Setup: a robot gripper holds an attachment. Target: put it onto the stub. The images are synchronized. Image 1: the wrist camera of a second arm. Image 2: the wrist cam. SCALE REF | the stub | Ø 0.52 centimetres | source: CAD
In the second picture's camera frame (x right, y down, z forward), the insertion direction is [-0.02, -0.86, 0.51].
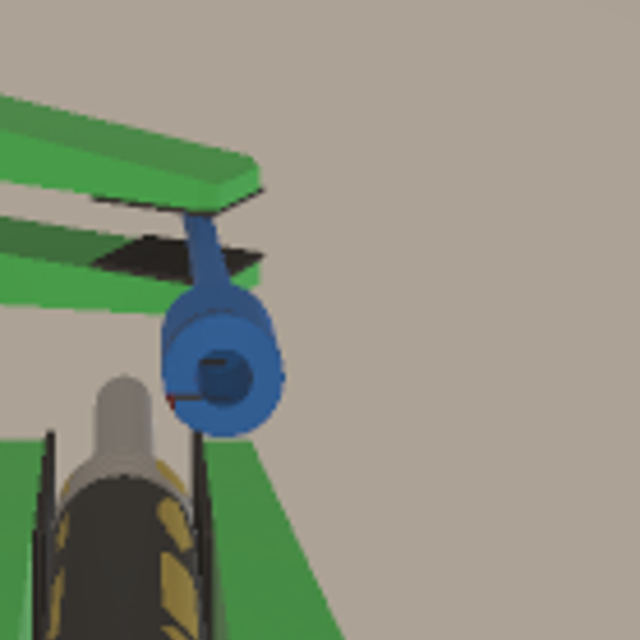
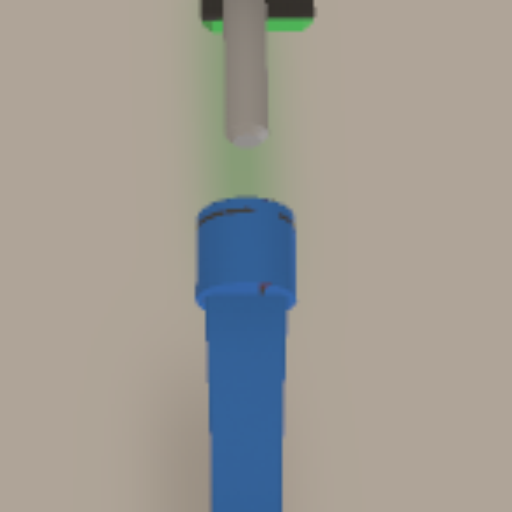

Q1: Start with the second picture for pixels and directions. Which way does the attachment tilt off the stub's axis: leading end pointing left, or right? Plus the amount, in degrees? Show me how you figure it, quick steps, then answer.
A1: Leading end at [246, 216]
30 mm back along its center line: [246, 472]
If it were straight, that would be at [250, 472]
The difference has a component of 3.6 px left
At about 9.31 px/mm, that's 3.6 / 9.31 = 0.4 mm
Its rear end leans asin(0.4 / 30) = 1° that way, so its leading end points right
=> right, 1 degree
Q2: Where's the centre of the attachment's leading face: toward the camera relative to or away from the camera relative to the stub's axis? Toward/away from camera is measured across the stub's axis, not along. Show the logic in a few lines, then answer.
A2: The second picture: leading end at [246, 216], stub at [246, 141]
The first picture: leading end at [223, 378], stub at [123, 400]
Let g be the gap along the axis, d the offset away from the second picture's camera, and s the offset to the right in the second picture
s ≈ -0.2 mm
In the second picture it looks 9.0 mm out along the axis: 0.88 g + 0.47 d = 9.0
In the first picture it looks 9.5 mm across the axis (right is positive): 1.0 d - 0.01 s = 9.5
Solving: g = 5.2 mm, d = 9.5 mm
=> away
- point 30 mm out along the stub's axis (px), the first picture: [123, 297]
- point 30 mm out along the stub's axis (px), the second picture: [251, 399]
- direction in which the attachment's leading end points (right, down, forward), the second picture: [0.00, -0.86, 0.50]
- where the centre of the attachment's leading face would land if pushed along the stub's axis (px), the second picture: [245, 178]
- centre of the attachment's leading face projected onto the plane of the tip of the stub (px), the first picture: [227, 398]
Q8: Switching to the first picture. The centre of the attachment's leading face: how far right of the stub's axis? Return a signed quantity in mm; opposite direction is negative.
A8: 9.5
